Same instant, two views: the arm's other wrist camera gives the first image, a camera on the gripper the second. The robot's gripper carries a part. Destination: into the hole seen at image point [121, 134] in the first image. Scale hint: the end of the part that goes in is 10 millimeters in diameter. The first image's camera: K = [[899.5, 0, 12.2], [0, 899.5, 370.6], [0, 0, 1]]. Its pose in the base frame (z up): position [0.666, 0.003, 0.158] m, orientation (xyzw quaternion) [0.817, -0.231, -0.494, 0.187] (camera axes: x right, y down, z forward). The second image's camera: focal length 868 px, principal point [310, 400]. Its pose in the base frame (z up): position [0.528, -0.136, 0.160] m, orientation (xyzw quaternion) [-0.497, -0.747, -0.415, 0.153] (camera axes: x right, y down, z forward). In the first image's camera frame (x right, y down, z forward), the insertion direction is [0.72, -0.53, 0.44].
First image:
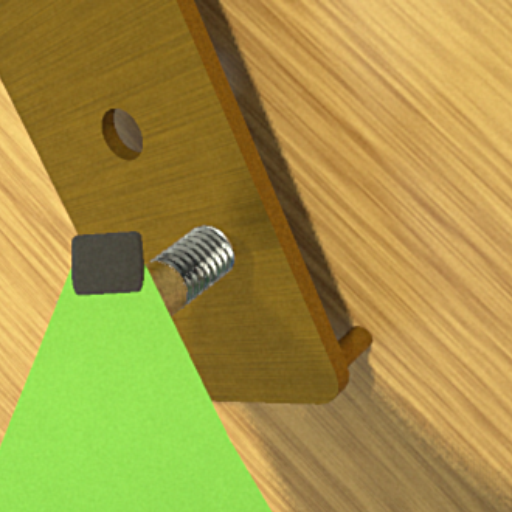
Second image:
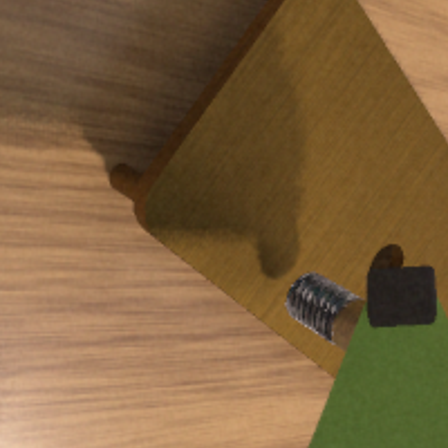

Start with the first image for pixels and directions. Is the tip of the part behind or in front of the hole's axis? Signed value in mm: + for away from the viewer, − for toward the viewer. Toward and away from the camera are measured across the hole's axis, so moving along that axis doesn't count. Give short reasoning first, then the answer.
The first image: tip at [213, 248], hole at [121, 134]
The second image: tip at [304, 294], hole at [386, 266]
Let g be the gap along the axis, d the offset away from the first image's camera, and s the offset downward in the first image
s ≈ 27.0 mm
In the first image it looks -4.0 mm out along the axis: 0.77 g + 0.64 d - 0.06 s = -4.0
In the second image it looks 11.9 mm across the axis (down is positive): -1.0 d + 0.02 s = 11.9
Solving: g = 6.4 mm, d = -11.4 mm
=> -11.4

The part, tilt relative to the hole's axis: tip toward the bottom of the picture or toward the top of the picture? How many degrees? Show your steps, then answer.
Tip at [213, 248]
10 mm back along its center line: [177, 275]
If it were straight, that would be at [177, 275]
The difference has a component of 0.0 px toward the bottom of the picture
At about 5.71 px/mm, that's 0.0 / 5.71 = 0.0 mm
Its rear end leans asin(0.0 / 10) = 0° that way
=> 0°

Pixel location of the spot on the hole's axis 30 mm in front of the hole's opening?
[8, 205]

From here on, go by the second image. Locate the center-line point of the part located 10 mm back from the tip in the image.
[338, 316]

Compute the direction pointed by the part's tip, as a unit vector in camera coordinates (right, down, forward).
[-0.64, -0.47, 0.61]

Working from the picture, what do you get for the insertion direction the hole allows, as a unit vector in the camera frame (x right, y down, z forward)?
[-0.64, -0.47, 0.61]

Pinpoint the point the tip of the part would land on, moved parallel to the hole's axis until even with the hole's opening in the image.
[283, 281]

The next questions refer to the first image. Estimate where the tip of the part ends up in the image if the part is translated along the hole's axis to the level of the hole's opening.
[235, 231]

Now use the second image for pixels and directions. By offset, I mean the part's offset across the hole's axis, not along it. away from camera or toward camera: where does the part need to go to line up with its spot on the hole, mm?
away from camera, 26.2 mm

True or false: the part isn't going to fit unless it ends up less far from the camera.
False
